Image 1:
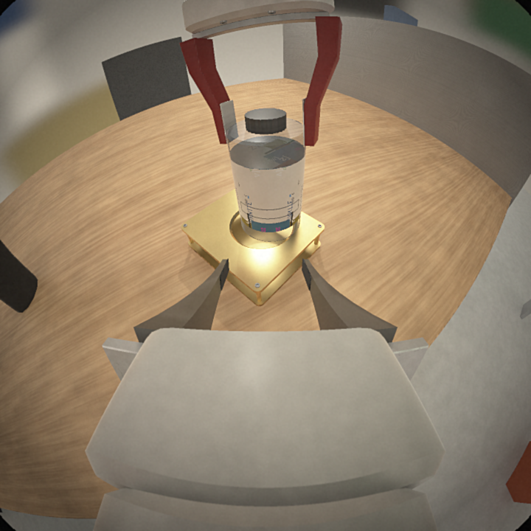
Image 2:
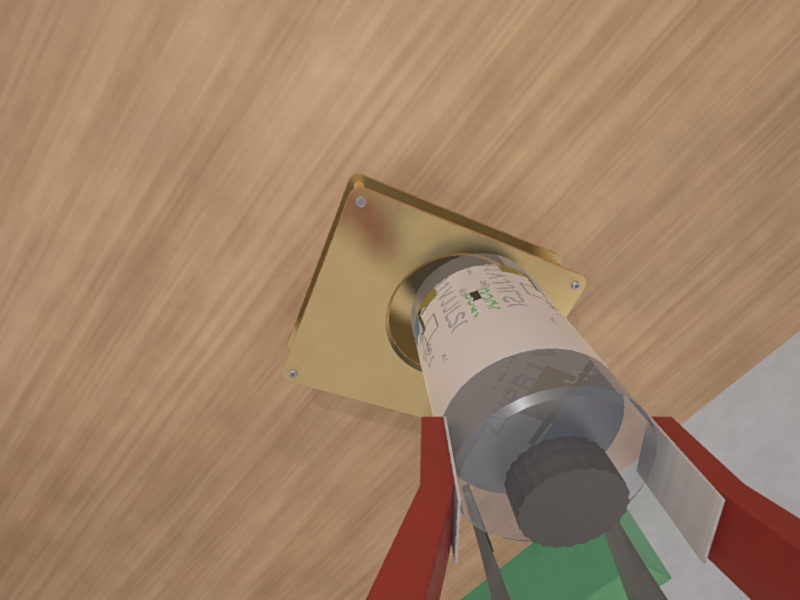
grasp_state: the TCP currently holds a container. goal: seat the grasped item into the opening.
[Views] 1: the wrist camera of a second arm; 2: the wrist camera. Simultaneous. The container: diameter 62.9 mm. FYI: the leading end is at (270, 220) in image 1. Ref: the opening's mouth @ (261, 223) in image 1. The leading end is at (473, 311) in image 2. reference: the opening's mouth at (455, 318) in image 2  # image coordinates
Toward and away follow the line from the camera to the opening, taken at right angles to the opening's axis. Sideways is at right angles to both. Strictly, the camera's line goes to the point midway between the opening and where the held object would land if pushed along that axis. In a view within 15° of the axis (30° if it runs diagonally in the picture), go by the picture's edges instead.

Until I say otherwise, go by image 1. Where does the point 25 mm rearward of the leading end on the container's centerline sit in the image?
(269, 202)
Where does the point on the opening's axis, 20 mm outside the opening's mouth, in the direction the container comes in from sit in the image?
(260, 209)
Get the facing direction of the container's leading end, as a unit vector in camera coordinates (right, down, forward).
[0.05, 0.56, 0.82]
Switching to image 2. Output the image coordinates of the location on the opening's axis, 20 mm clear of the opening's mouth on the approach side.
(464, 339)
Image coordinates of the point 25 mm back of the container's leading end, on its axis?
(486, 338)
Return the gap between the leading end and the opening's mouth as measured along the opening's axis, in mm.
2.5
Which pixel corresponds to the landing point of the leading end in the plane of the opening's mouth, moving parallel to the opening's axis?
(472, 309)
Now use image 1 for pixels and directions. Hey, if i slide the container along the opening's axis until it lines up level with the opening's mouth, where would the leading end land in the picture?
(270, 222)
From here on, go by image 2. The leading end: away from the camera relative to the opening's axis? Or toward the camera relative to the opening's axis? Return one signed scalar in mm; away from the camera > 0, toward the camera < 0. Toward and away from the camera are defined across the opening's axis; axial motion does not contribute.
-0.6
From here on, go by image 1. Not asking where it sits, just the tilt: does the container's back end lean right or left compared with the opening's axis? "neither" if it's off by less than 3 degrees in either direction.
neither
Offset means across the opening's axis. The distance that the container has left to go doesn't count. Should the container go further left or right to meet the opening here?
left
